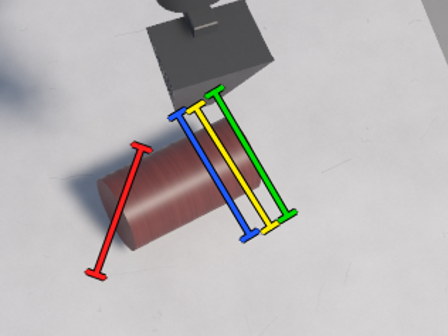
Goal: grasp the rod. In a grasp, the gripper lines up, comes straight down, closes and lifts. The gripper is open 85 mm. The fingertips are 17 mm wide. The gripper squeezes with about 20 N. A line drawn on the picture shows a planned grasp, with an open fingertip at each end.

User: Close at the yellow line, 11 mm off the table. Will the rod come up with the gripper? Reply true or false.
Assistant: true
